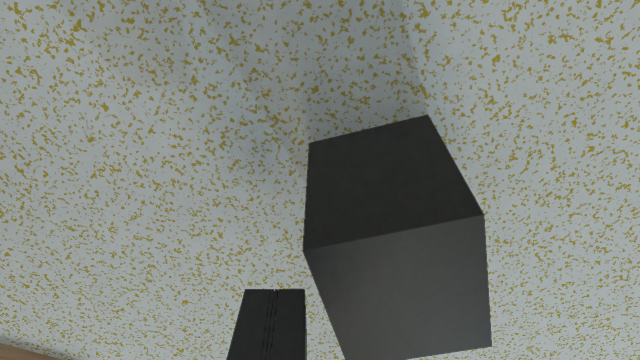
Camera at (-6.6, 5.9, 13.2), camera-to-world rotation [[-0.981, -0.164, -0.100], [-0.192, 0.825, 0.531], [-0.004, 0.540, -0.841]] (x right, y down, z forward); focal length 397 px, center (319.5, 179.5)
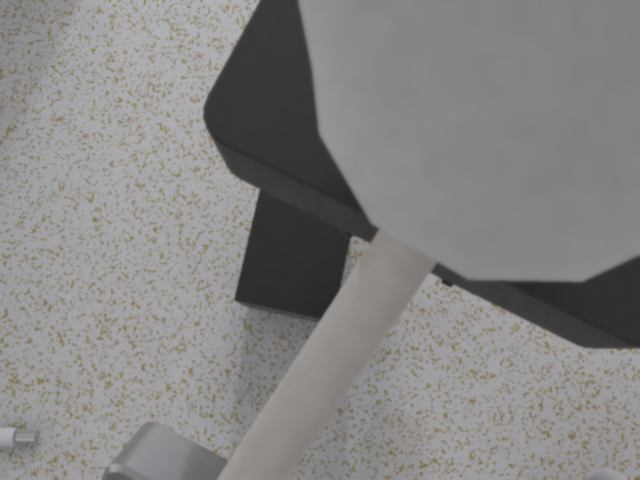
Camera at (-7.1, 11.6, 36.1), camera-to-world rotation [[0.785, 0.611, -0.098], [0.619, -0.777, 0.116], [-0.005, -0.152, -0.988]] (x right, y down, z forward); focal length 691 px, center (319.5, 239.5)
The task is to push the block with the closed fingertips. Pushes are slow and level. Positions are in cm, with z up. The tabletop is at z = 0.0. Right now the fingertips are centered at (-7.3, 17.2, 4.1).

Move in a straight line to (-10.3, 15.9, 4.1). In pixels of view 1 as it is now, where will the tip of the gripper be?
(371, 295)

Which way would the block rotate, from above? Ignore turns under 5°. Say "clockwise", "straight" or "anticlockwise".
anticlockwise
